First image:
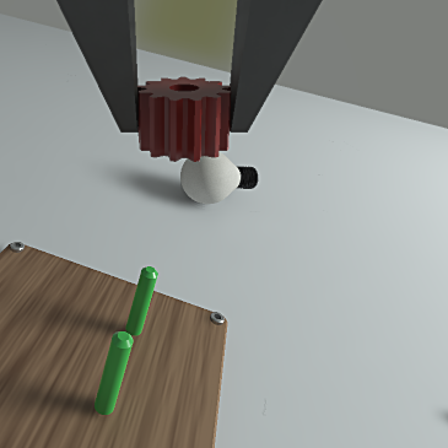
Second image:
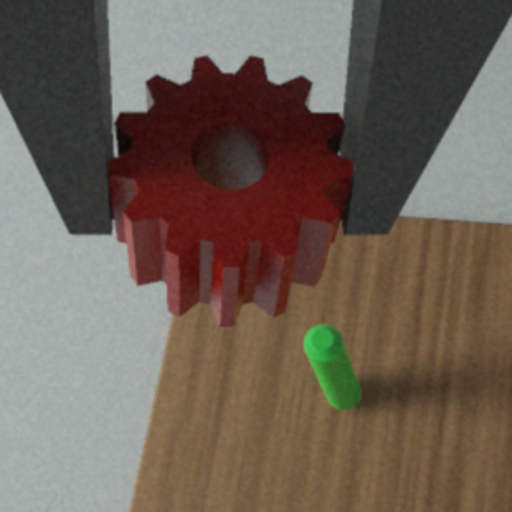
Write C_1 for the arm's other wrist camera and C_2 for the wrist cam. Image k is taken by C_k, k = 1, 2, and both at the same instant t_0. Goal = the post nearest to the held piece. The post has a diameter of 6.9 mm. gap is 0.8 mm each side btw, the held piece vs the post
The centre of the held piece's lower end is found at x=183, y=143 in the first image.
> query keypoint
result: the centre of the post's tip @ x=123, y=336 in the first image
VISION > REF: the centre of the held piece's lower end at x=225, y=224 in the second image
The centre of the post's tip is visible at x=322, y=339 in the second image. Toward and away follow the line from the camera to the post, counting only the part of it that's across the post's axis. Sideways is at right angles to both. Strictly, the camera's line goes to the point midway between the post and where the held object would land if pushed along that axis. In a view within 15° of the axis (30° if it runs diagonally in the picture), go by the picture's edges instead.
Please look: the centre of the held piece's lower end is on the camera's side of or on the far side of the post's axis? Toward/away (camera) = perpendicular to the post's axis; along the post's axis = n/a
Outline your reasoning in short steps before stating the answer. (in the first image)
The first image: lower end at x=183, y=143, post at x=123, y=336
The second image: lower end at x=225, y=224, post at x=322, y=339
Let g be the gap along the axis, d the offset away from the first image's camera, and s the offset to the right in the first image
s ≈ 1.9 mm
In the first image it looks 53.0 mm out along the axis: 0.72 g + 0.7 d - 0.01 s = 53.0
In the second image it looks 17.1 mm out along the axis: 0.37 g - 0.84 d + 0.39 s = 17.1
Solving: g = 64.8 mm, d = 9.1 mm
So: far side
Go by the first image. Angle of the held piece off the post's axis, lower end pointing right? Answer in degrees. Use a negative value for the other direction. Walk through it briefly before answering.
Lower end at x=183, y=143
10 mm back along its center line: x=183, y=111
If it were straight, that would be at x=192, y=112
The difference has a component of 8.4 px left
At about 3.49 px/mm, that's 8.4 / 3.49 = 2.4 mm
Its back end leans asin(2.4 / 10) = 14° that way, so its lower end points right
So: 14
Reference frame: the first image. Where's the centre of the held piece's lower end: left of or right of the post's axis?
right
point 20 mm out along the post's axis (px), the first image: x=137, y=285
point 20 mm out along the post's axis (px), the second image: x=304, y=296
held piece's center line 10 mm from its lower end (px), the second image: x=228, y=185
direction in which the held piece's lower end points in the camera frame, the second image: [0.00, 0.46, 0.89]
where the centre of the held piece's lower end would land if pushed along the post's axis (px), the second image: x=307, y=388
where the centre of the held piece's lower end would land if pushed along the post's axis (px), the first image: x=134, y=317
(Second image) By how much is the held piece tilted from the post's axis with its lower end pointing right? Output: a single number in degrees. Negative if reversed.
-13
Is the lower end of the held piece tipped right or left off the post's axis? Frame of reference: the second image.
left
